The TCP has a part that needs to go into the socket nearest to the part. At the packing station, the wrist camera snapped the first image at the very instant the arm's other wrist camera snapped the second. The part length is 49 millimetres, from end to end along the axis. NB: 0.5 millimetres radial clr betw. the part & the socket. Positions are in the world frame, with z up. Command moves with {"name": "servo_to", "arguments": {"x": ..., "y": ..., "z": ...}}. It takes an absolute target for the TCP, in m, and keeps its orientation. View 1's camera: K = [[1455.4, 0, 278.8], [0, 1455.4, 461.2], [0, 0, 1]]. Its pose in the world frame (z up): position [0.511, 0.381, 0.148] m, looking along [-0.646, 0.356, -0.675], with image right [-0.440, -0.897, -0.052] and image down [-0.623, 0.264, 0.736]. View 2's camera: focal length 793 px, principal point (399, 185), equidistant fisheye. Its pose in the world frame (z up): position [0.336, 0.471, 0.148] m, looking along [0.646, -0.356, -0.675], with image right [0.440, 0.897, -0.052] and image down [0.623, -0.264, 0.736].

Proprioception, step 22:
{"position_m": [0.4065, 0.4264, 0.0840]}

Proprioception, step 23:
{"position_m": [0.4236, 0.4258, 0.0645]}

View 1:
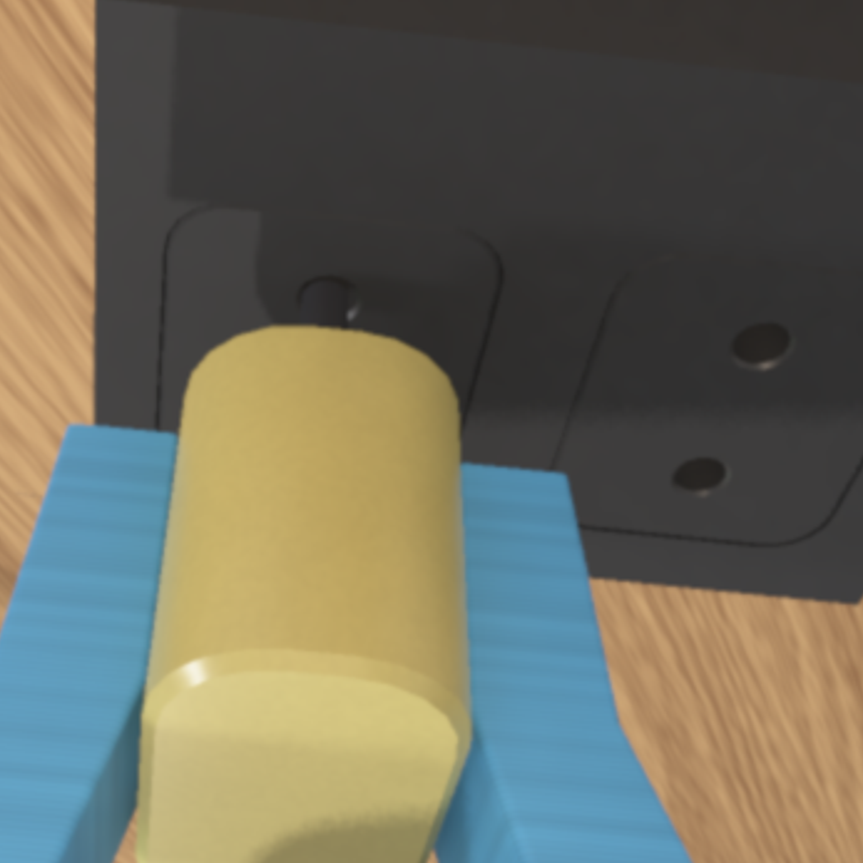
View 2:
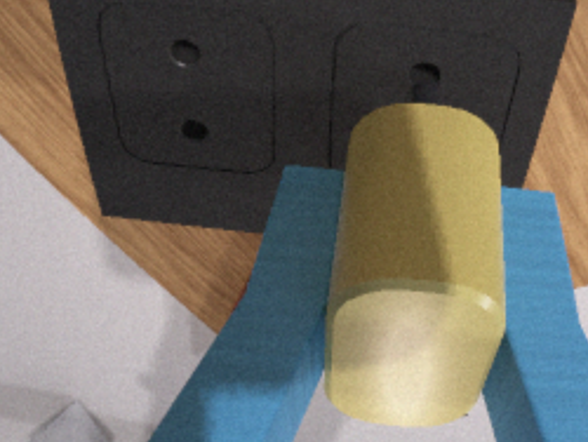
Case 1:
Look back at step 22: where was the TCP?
[0.4065, 0.4264, 0.0840]
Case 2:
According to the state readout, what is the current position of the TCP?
[0.4236, 0.4258, 0.0645]
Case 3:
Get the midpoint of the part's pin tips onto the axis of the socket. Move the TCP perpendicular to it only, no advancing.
{"name": "servo_to", "arguments": {"x": 0.4221, "y": 0.4262, "z": 0.0645}}
